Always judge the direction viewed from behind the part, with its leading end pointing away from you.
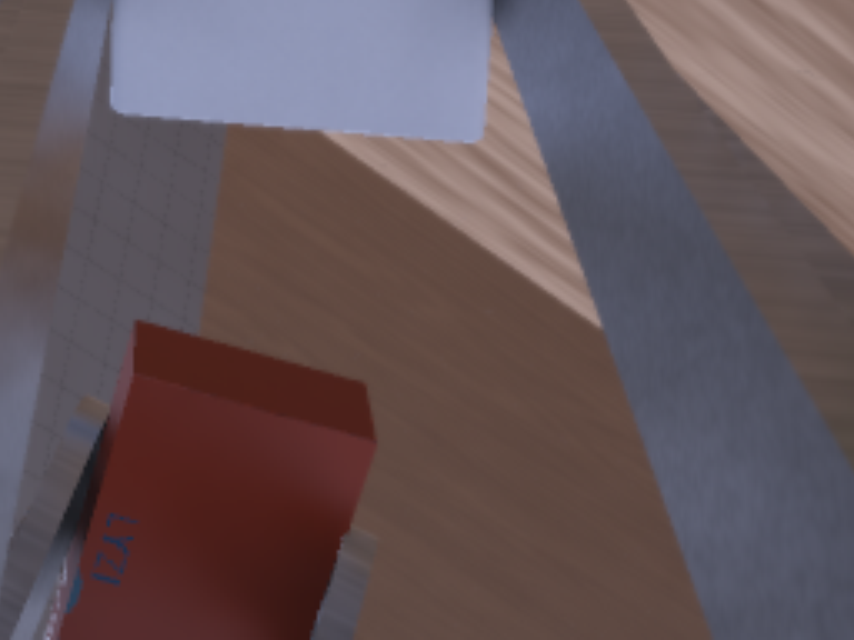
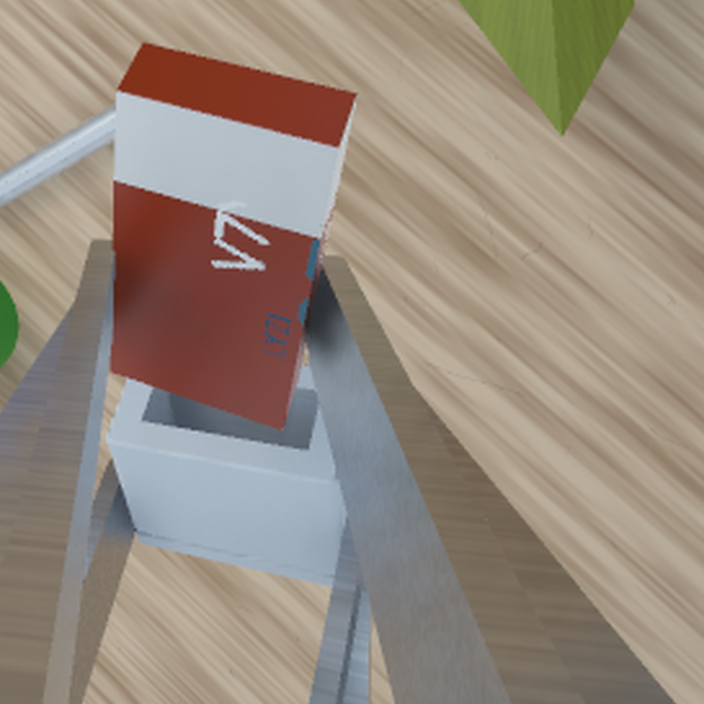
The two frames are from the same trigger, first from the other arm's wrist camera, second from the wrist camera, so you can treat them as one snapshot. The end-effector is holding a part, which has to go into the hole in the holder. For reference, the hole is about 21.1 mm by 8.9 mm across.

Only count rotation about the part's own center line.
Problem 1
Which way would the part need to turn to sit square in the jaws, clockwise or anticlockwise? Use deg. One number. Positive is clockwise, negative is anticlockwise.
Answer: -16
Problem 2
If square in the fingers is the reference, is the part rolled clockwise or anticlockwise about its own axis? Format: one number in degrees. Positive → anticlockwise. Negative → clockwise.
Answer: -16
